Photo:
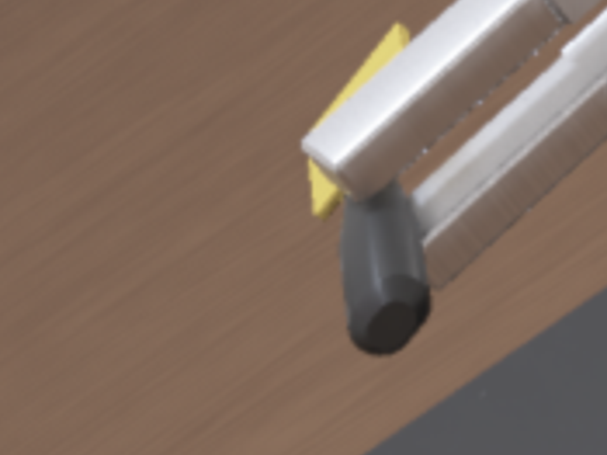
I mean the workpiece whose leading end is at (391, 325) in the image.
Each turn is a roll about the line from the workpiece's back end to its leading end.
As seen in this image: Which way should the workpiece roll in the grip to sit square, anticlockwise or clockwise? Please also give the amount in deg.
17° clockwise

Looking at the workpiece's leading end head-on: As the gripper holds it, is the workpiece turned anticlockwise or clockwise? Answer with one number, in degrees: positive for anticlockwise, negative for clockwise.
17

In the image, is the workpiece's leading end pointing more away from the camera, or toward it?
Toward

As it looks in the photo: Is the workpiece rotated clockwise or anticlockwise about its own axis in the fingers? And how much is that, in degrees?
17° anticlockwise
